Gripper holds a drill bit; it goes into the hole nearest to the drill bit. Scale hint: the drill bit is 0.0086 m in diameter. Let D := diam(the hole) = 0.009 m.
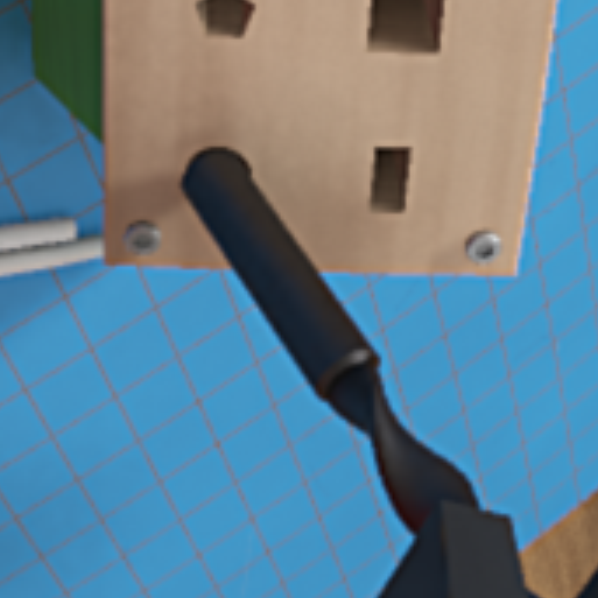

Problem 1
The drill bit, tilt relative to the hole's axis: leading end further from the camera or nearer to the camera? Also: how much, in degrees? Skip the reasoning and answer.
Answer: nearer, 12°

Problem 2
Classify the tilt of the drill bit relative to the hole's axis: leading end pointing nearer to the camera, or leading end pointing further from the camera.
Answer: nearer

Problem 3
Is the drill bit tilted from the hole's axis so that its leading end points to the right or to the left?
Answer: left

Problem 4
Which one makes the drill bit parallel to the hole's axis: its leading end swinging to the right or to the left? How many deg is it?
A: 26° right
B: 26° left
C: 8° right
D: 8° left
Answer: A

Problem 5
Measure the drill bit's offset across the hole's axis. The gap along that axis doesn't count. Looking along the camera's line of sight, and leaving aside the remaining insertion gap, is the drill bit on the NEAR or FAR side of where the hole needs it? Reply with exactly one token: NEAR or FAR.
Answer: NEAR

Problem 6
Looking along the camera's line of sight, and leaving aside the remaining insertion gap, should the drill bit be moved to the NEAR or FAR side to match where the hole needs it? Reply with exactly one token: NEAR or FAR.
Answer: FAR

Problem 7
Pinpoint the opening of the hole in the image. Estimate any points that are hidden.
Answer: (218, 175)

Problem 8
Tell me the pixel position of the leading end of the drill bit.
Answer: (207, 171)

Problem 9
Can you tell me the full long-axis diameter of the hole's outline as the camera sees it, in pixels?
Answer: 67 px

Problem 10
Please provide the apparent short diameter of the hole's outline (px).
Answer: 57 px

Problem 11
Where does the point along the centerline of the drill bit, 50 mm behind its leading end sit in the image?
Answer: (399, 450)

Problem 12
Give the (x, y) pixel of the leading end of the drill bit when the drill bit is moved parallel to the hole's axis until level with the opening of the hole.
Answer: (208, 161)

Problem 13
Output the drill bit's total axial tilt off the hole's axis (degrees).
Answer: 29°
